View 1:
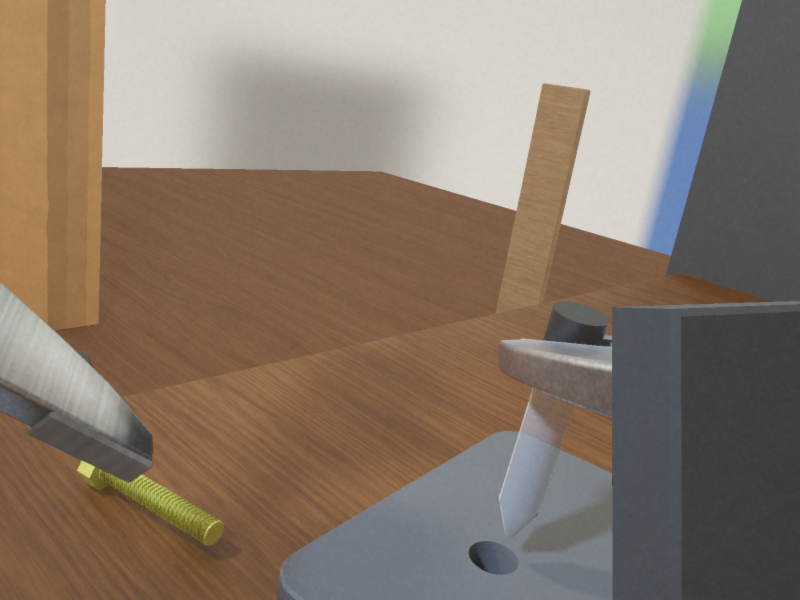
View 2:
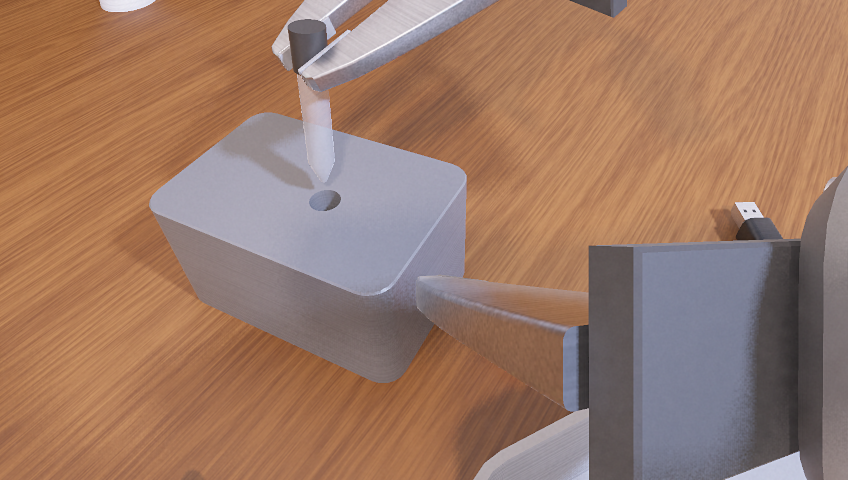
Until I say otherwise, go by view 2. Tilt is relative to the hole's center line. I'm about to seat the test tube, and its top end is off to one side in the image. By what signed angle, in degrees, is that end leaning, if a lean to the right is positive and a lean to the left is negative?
5°
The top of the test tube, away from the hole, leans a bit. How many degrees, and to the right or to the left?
5° to the right
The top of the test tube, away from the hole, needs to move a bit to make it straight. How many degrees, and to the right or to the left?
5° to the left
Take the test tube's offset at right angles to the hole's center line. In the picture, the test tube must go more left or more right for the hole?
More left
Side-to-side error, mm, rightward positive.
1.0 mm
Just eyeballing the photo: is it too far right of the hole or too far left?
It's too far right.
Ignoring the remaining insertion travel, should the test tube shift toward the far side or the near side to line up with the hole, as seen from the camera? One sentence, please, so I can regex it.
It should shift toward the near side.
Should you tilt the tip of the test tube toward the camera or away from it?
away
